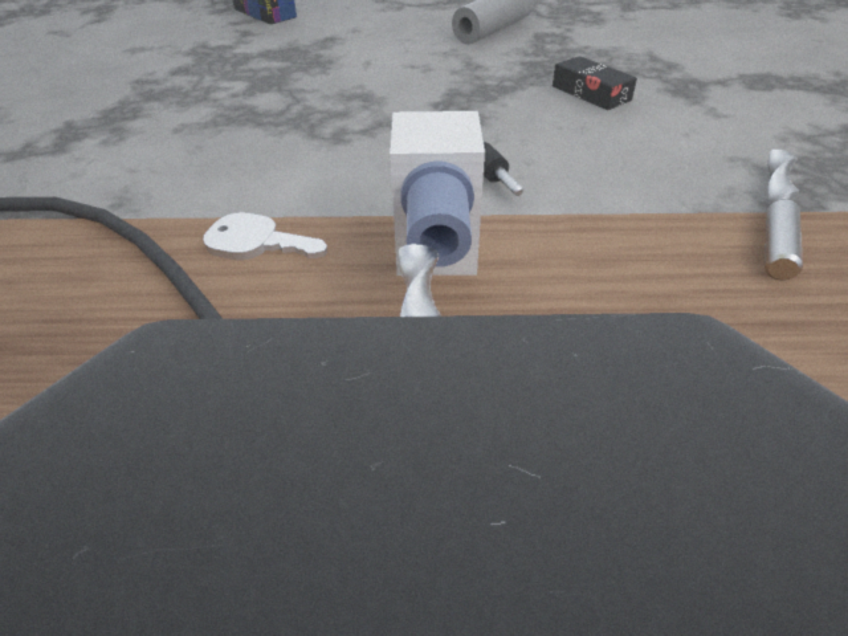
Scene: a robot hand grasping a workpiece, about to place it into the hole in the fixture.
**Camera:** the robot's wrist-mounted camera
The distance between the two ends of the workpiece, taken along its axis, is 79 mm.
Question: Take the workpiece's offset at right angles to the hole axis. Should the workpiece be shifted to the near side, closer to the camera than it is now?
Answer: No
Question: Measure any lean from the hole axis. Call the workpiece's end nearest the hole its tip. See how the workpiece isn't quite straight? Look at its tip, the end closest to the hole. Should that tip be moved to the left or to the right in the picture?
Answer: Right
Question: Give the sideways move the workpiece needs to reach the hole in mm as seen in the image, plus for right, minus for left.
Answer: +5.4 mm
